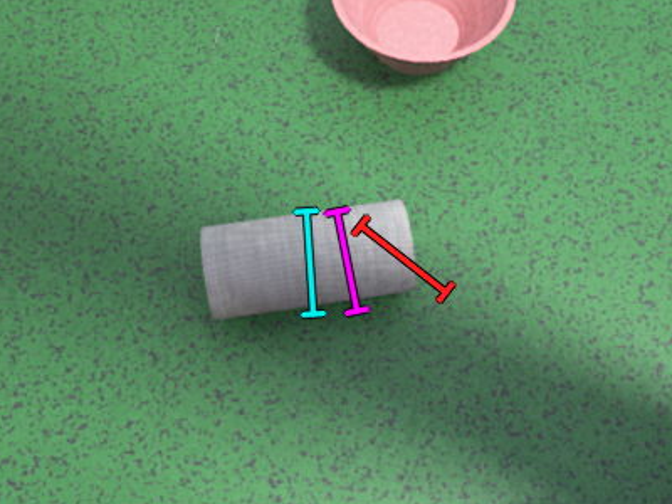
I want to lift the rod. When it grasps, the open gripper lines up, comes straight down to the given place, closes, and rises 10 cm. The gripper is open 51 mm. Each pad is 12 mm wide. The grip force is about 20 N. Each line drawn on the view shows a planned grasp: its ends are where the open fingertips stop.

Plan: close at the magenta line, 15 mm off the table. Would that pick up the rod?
Yes
